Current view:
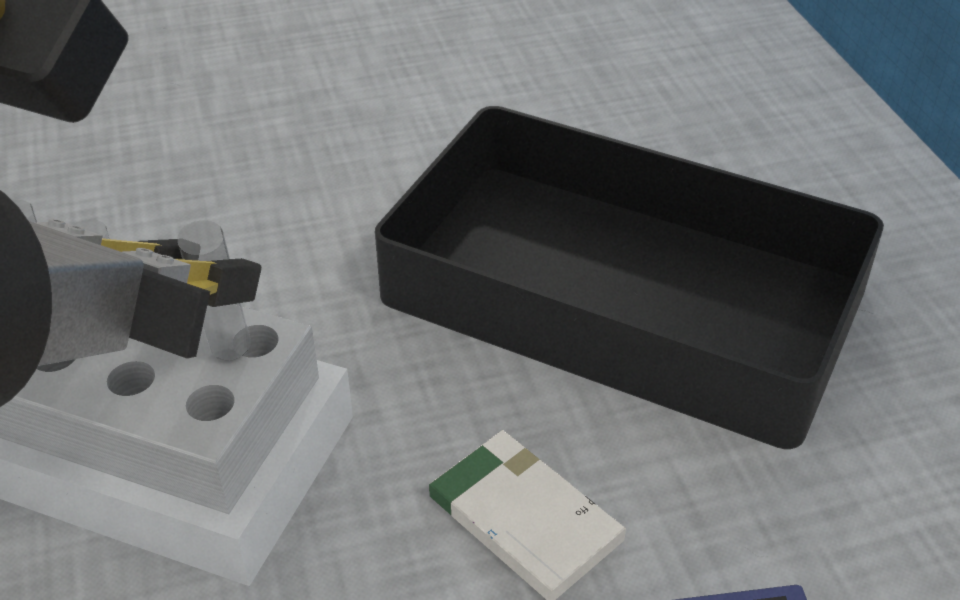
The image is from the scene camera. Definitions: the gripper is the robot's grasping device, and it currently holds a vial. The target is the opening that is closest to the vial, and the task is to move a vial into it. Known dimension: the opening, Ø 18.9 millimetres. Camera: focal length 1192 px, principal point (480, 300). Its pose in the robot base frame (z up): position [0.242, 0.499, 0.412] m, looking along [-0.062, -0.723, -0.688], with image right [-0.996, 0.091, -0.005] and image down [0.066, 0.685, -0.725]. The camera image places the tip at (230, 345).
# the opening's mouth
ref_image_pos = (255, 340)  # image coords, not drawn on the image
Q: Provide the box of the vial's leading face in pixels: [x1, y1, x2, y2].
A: [211, 330, 249, 360]
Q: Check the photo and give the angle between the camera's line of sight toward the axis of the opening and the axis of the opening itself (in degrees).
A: 46°
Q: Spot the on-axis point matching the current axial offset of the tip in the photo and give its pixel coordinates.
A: (254, 335)
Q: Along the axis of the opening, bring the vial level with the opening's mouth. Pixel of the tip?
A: (231, 350)
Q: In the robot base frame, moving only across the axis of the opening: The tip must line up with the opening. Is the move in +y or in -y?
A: -y
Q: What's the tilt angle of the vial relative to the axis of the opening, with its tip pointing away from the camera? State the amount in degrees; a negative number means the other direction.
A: +8
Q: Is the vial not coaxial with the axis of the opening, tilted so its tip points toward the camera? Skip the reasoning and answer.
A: No
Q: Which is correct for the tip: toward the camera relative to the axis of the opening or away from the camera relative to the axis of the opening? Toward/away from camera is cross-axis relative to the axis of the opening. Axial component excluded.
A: Toward
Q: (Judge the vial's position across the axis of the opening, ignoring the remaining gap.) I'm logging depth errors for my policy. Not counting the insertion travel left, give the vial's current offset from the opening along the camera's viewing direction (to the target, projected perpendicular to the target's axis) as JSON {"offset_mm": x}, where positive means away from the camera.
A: {"offset_mm": -3}
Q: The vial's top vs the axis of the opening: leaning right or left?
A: Left
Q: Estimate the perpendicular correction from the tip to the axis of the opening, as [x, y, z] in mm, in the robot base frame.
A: [-9.4, -4.7, 0.0]
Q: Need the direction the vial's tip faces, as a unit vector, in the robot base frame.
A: [-0.01, -0.14, -0.99]
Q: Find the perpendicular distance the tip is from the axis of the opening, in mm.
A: 10 mm
